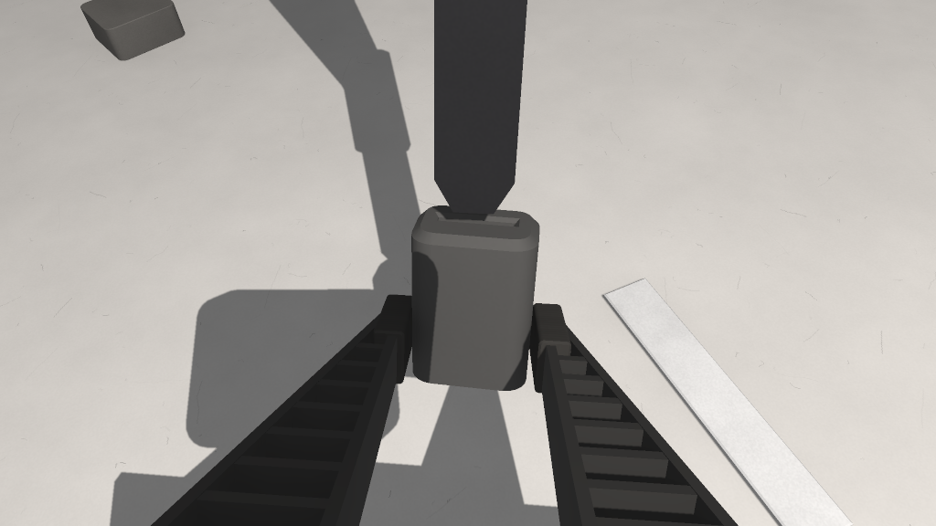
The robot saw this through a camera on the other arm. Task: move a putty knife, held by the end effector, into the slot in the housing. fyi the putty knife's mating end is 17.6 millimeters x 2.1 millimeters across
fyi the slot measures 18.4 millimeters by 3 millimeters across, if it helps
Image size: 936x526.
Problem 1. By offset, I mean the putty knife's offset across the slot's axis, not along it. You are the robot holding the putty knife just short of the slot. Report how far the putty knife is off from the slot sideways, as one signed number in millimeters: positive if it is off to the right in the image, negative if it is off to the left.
-0.7 mm

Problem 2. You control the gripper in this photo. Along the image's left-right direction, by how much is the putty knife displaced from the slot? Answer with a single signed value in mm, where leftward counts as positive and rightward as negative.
+0.7 mm

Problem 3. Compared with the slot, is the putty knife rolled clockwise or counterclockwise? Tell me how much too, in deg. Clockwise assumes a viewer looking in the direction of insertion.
counterclockwise, 3.6 deg

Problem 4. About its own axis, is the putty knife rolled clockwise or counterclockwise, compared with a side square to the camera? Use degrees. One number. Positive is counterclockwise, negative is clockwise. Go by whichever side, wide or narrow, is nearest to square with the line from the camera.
-2.0

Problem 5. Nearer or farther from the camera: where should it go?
farther

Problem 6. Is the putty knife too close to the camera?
Yes.

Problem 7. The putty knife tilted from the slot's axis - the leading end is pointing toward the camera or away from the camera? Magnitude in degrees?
away, 3.3 deg

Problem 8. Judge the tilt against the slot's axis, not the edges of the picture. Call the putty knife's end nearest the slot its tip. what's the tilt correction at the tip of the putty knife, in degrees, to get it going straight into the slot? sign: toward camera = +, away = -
+3.3°

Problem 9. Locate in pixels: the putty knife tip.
(473, 212)

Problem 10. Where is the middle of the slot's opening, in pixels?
(476, 219)

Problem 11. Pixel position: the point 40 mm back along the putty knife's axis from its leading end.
(479, 28)

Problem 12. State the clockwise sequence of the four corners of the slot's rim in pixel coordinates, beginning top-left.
(438, 213), (515, 219), (515, 224), (436, 218)

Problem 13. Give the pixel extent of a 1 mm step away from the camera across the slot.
1.8

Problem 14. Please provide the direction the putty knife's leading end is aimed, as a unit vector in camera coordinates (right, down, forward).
[-0.02, 0.85, 0.52]

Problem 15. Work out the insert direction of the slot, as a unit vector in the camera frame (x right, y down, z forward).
[-0.03, 0.88, 0.47]

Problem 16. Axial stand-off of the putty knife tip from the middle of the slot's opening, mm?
4.1 mm

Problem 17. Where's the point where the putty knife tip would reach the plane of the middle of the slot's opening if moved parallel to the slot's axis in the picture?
(472, 228)
